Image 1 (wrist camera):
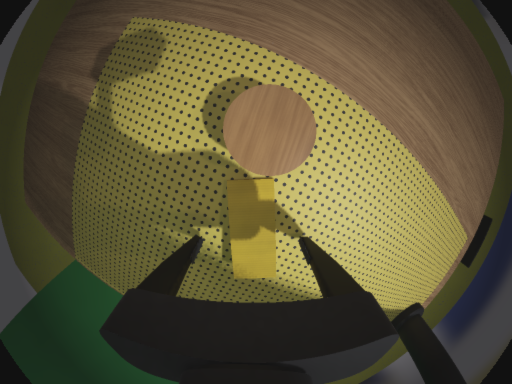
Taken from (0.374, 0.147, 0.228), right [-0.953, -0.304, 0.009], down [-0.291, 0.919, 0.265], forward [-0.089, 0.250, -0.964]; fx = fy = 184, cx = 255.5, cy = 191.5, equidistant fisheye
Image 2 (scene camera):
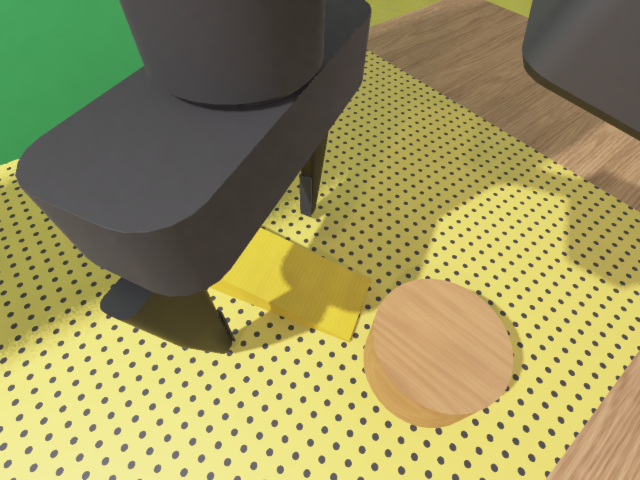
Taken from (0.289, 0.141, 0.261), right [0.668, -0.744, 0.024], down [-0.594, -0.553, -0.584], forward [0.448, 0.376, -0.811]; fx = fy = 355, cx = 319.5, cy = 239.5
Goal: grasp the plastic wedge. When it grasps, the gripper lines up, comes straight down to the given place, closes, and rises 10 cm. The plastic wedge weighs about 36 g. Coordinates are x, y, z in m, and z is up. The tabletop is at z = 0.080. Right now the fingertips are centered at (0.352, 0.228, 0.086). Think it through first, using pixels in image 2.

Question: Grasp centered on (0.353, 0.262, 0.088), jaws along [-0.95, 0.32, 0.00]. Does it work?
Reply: Open fingertips: (160, 262) and (299, 207)
Their height above the table: 0.008 m
Way in: clear.
The fingers overlap it by 0.013 m from their tips.
They only catch its edge, so the first finger pushes it aside.
Answer: No
